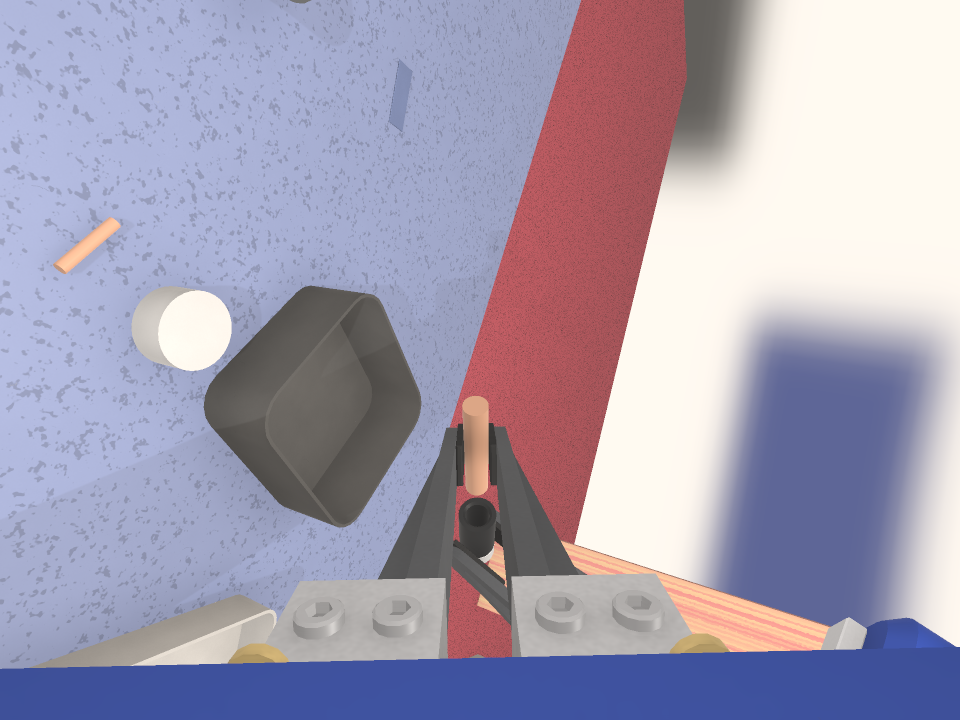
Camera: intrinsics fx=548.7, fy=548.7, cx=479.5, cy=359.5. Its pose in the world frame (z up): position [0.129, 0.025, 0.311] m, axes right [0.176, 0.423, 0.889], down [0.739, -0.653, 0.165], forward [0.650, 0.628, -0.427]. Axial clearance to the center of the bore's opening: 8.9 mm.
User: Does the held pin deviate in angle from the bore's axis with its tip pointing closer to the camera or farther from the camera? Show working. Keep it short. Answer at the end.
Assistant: Tip at x=476, y=485
30 mm back along its center line: x=475, y=422
If it were straight, that would be at x=477, y=425
The difference has a component of 3.1 px farther from the camera
At about 3.07 px/mm, that's 3.1 / 3.07 = 1.0 mm
Its rear end leans asin(1.0 / 30) = 2° that way, so its tip points closer to the camera
Answer: closer

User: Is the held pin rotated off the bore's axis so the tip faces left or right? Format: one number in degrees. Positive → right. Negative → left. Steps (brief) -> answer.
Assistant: Tip at x=476, y=485
30 mm back along its center line: x=475, y=422
If it were straight, that would be at x=477, y=425
The difference has a component of 2.2 px left
At about 3.82 px/mm, that's 2.2 / 3.82 = 0.6 mm
Its rear end leans asin(0.6 / 30) = 1° that way, so its tip points right
Answer: +1

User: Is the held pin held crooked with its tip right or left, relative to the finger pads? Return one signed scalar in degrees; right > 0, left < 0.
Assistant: 0

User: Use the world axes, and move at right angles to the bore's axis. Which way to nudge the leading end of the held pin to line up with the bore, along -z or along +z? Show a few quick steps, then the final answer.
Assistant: Move right ≈ 0.3 mm, along [0.19, 0.41, 0.89]
Move farther from the camera ≈ -4.7 mm, along [-0.09, 0.91, -0.40]
z: 0.3 × 0.89 + -4.7 × -0.4 = 2.1 mm
Answer: +z

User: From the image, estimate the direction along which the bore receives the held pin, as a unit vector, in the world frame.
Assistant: [0.98, 0.00, -0.21]

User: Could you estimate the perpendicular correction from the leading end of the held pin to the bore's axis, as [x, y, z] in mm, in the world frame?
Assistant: [0.5, -4.1, 2.2]

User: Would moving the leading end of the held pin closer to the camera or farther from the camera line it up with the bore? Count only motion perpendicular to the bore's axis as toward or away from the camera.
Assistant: closer

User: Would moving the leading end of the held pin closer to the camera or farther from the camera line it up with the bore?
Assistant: closer

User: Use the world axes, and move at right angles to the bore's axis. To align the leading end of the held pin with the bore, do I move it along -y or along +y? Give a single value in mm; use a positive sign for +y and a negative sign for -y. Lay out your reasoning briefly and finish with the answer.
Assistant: Move right ≈ 0.3 mm, along [0.19, 0.41, 0.89]
Move farther from the camera ≈ -4.7 mm, along [-0.09, 0.91, -0.40]
y: 0.3 × 0.41 + -4.7 × 0.91 = -4.2 mm
Answer: -4.2

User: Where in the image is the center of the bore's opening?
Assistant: x=477, y=514

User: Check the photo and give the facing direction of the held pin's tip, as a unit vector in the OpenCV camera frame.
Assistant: [0.01, 0.71, 0.70]

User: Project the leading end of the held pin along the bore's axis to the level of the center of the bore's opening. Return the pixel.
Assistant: x=476, y=500
